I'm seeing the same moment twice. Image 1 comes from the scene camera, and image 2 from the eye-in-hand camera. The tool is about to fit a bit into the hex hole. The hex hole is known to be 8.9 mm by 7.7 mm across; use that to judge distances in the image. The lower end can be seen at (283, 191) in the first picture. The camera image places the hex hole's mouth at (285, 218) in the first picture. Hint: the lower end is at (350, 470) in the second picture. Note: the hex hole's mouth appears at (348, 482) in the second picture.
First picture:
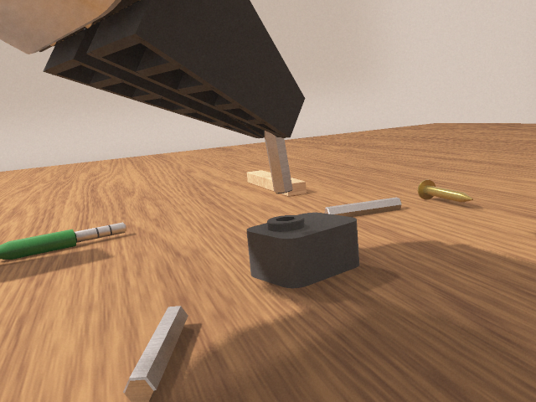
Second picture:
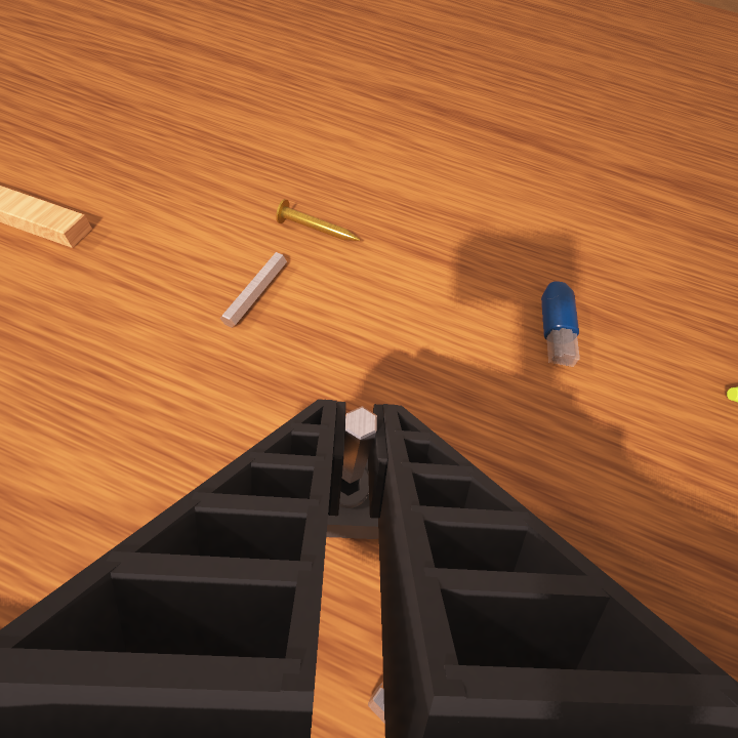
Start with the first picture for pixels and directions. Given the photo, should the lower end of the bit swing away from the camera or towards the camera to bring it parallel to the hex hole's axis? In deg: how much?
Towards, 3°

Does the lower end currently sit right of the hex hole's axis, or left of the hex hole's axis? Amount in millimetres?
Right, 0.2 mm

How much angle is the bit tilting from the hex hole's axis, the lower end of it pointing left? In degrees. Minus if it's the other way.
-5

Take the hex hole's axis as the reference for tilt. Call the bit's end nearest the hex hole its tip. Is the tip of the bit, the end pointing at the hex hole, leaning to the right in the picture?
Yes
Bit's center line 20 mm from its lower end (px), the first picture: (275, 142)
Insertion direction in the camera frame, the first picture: [0.09, 0.98, 0.17]
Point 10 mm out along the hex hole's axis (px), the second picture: (350, 472)
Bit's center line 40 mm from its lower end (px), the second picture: (359, 431)
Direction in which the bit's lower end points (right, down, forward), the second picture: [-0.09, 0.44, 0.89]
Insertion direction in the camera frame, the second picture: [-0.10, 0.53, 0.85]
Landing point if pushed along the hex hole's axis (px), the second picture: (348, 482)
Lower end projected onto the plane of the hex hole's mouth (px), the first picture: (285, 218)
